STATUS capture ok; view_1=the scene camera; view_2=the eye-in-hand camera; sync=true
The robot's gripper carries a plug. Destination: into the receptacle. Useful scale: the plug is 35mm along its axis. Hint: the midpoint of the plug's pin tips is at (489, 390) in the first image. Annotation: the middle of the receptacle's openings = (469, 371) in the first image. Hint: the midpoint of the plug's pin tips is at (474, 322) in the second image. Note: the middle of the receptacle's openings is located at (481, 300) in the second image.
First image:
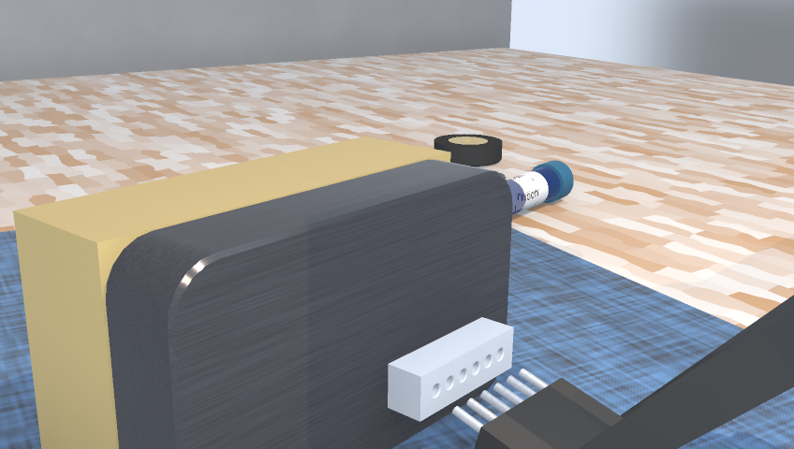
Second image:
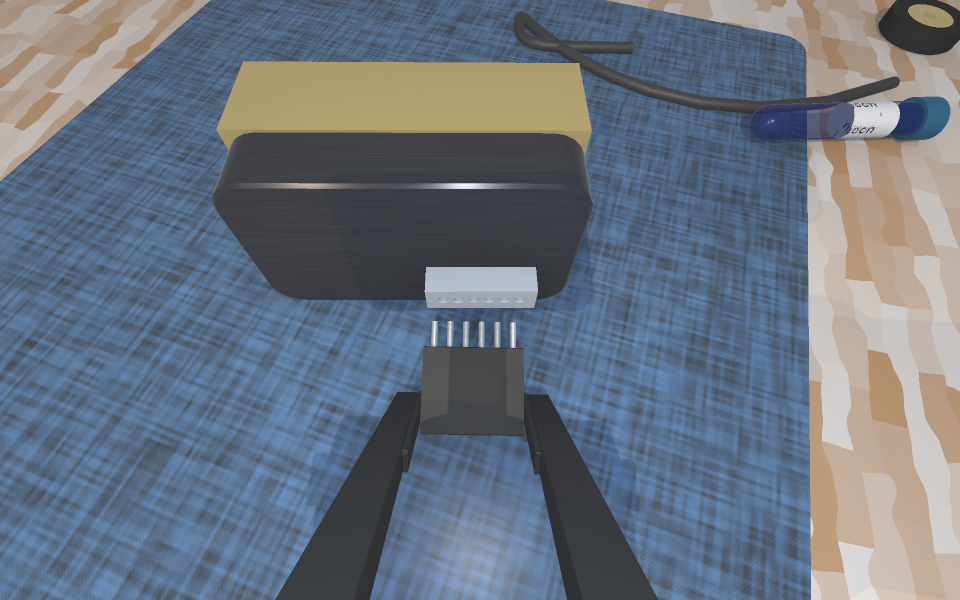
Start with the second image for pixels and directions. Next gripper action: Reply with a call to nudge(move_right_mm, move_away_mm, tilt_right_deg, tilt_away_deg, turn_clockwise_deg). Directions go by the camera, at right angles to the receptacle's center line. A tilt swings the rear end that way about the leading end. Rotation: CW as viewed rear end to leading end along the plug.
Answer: nudge(2.4, -1.2, 1, -15, 0)
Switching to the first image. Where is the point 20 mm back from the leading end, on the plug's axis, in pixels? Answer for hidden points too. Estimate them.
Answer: (561, 440)
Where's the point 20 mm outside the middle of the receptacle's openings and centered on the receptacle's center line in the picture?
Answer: (542, 398)
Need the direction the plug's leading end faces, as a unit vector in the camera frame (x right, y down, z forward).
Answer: [-0.72, -0.45, 0.54]
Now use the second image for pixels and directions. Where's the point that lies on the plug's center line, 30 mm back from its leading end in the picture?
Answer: (472, 417)
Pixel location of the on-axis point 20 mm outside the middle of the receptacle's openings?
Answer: (481, 356)
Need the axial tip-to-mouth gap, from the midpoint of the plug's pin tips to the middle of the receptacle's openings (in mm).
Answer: 7.5 mm
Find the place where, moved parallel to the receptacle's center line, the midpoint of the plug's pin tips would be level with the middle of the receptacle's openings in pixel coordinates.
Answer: (473, 301)
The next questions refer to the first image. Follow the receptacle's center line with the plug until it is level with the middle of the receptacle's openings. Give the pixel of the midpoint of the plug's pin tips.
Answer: (463, 380)
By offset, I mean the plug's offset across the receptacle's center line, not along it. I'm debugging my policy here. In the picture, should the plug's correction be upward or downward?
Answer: Upward
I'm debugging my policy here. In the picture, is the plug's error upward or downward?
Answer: Downward
